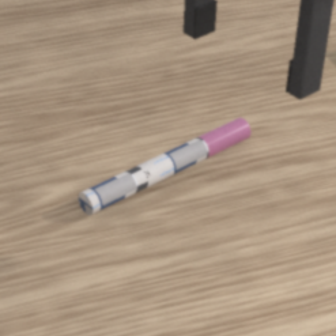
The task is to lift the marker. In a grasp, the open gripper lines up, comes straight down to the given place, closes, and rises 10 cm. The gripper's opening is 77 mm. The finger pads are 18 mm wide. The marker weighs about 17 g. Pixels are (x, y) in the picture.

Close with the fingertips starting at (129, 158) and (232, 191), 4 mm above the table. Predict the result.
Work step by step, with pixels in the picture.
Way in: clear.
The fingers overlap it by 12 mm from their tips.
Width at the pads: 21 mm
Once gripped, the pads press on it head-on.
Weight: about 17 g
Center of mass: (168, 163), 2 mm horizontally from the middle of where it's gripped
The pads can hold that.
Answer: It's held firmly, and lifts cleanly.
